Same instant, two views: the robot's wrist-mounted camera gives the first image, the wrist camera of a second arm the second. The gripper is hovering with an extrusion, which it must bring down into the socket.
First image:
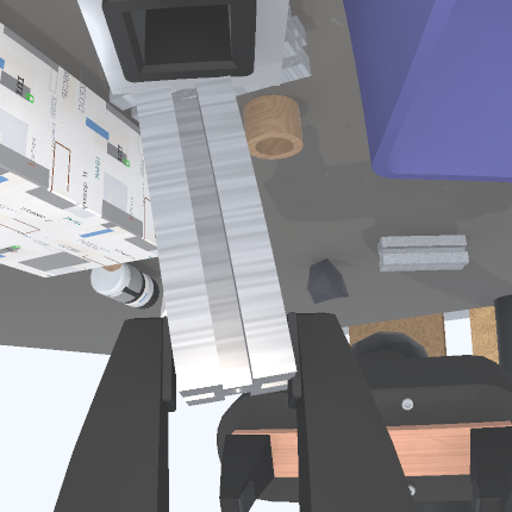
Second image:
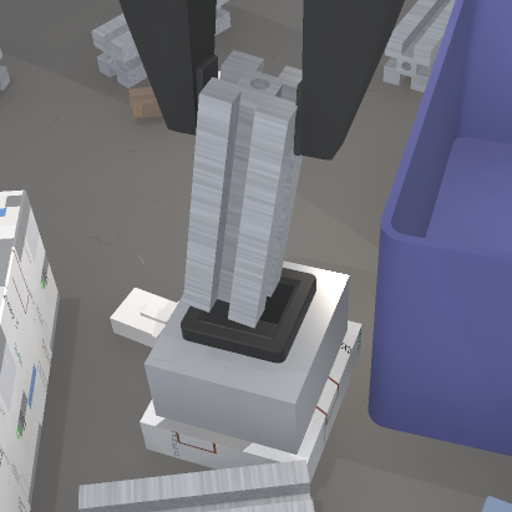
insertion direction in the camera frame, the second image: [0.06, 0.63, 0.77]
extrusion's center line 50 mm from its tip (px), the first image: [226, 324]
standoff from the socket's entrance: 12.9 mm
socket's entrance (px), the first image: [184, 41]
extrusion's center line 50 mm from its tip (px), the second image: [253, 133]
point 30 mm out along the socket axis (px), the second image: [242, 221]

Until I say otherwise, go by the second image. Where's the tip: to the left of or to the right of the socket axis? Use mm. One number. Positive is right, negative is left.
-4.3

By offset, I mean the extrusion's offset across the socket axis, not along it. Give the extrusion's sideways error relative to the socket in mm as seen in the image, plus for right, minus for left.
-4.3 mm
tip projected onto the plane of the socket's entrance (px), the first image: [185, 65]
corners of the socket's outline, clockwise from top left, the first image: [129, 15], [230, 8], [231, 65], [144, 70]
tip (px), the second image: [232, 291]

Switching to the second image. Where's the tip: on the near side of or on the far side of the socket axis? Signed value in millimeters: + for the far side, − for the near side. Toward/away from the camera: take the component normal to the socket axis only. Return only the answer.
-8.2

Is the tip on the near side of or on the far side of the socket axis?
near side

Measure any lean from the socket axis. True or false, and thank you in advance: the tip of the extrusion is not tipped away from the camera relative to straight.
True

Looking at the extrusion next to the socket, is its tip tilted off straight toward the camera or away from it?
Its tip is tilted off toward the camera.
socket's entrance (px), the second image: [249, 300]

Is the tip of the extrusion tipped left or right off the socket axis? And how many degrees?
left, 10°
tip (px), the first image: [186, 111]
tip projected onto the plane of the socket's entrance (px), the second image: [235, 323]
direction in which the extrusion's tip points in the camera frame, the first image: [-0.15, -0.96, 0.22]
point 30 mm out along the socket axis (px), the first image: [186, 159]

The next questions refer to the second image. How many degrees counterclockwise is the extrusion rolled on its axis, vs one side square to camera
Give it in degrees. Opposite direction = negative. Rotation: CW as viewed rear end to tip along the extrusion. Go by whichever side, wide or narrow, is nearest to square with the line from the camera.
-16
